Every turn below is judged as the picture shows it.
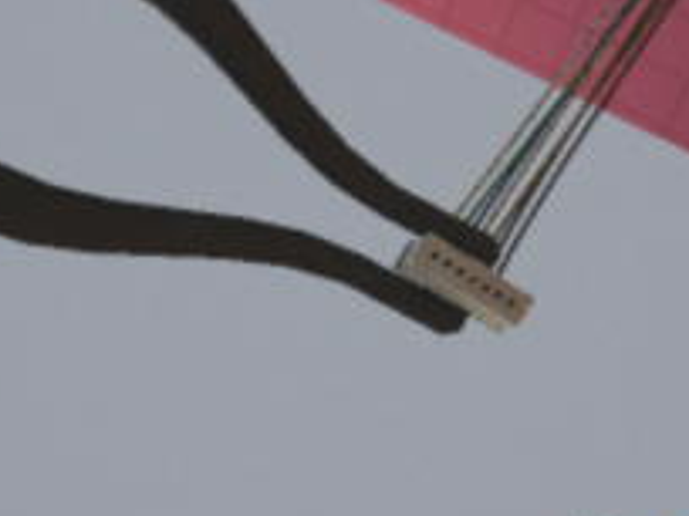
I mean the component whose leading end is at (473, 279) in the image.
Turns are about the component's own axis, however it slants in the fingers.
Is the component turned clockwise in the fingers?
yes
